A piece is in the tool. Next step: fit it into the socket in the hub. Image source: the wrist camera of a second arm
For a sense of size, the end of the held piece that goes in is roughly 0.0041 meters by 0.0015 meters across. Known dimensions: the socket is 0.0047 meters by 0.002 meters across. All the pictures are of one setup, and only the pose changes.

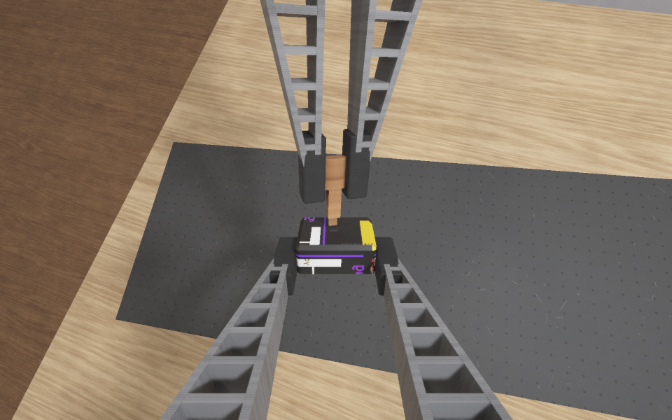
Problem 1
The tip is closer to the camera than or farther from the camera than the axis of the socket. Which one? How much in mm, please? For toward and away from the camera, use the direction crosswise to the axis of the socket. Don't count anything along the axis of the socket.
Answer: Farther, 2.2 mm
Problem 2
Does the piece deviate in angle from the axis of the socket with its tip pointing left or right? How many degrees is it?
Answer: Left, 2 deg
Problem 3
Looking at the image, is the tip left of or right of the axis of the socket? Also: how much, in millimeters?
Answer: Left, 1.0 mm
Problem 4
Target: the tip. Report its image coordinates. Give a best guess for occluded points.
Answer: [332, 224]
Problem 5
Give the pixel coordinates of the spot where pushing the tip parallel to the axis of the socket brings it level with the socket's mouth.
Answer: [332, 228]
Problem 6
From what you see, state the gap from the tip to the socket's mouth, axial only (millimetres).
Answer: 2.0 mm

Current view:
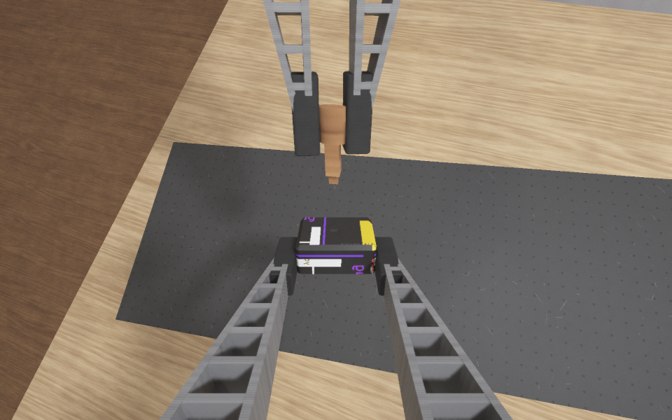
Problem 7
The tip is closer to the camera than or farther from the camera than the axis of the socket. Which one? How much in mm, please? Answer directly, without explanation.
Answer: Closer, 1.3 mm
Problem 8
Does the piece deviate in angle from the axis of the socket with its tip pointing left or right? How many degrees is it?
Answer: Right, 1 deg
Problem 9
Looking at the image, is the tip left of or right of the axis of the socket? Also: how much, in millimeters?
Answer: Left, 0.4 mm
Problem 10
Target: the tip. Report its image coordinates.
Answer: [333, 183]
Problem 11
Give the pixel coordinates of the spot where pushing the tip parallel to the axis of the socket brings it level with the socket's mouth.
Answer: [333, 231]
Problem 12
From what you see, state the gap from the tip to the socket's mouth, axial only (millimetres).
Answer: 26.5 mm

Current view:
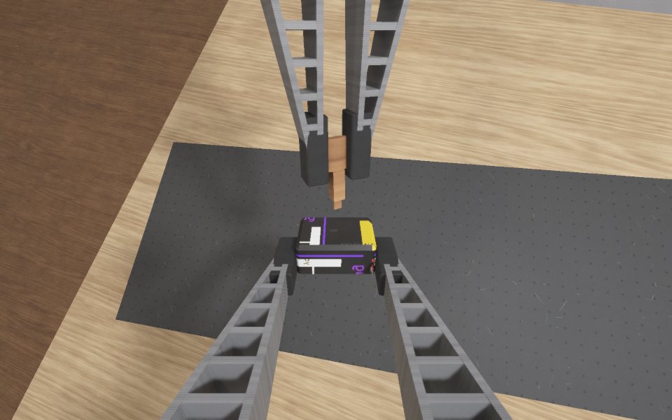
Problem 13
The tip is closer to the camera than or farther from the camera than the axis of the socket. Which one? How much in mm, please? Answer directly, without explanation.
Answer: Farther, 4.8 mm
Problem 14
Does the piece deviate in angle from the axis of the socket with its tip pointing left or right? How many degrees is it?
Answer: Right, 1 deg
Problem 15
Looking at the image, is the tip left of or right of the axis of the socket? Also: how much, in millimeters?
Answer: Right, 1.3 mm
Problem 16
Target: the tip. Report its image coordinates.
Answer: [337, 208]
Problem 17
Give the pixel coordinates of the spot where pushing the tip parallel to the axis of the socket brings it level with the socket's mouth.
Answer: [337, 225]
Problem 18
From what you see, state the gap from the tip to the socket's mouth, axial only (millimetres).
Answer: 10.1 mm
